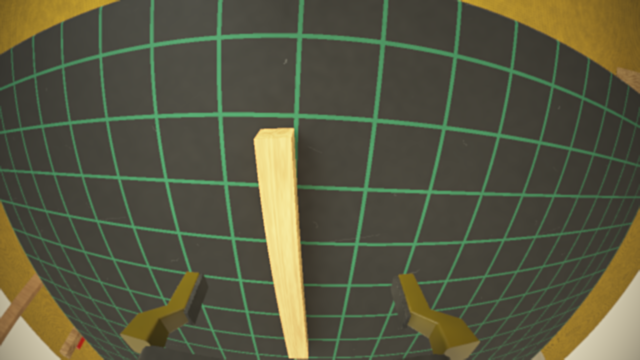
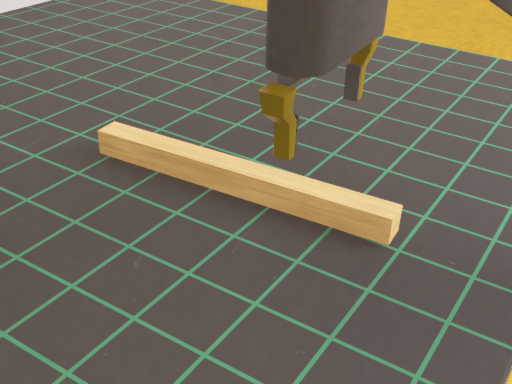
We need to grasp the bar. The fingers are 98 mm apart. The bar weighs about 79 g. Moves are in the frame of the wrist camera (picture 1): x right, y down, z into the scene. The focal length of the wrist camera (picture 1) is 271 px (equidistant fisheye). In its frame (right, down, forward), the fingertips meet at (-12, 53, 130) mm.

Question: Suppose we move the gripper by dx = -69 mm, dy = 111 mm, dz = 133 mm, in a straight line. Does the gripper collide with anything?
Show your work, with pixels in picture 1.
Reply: Path of the gripper's tip: (297, 285) to (247, 327)
Height above the table: 82 mm to 11 mm
After 157 mm, a finger hits the bar at (301, 328).
Answer: Yes.
